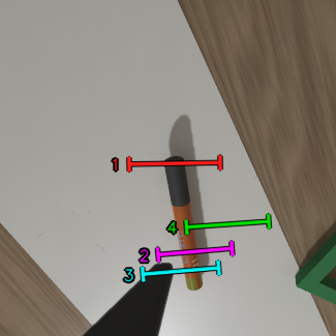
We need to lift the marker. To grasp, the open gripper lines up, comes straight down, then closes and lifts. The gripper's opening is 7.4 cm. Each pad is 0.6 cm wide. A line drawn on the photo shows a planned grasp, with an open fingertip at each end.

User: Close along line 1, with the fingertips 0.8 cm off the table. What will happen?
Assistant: It's held firmly, and lifts cleanly.
